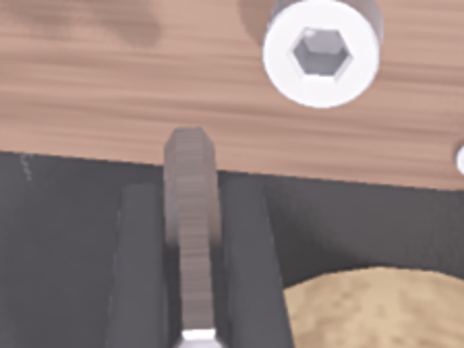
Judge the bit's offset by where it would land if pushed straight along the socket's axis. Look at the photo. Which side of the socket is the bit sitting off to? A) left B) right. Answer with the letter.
A
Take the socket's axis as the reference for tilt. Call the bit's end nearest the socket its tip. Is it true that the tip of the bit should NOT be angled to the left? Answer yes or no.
yes
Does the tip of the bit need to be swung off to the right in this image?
Yes.
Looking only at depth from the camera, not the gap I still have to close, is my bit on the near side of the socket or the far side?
It's on the far side.
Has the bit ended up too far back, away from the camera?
Yes
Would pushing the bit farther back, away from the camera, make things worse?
Yes
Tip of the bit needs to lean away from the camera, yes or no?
Yes
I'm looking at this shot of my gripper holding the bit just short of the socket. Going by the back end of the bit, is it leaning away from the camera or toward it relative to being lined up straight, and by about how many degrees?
Away from the camera, 3°
